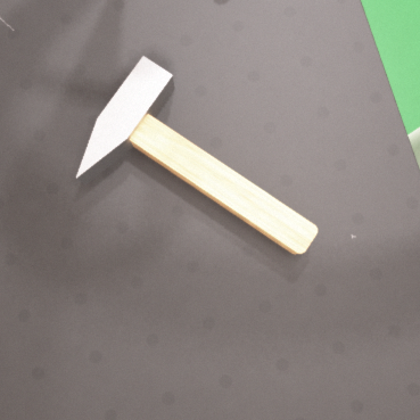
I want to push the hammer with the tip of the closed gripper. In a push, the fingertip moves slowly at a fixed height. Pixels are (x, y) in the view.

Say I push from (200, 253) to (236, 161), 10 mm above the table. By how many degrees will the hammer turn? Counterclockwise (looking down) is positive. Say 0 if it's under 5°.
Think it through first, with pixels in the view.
In the view, it goes mostly up.
The center of mass is at (136, 122).
The push's line passes right of the center of mass.
Pushing up, right of the center of mass, turns it counterclockwise.
Answer: 25
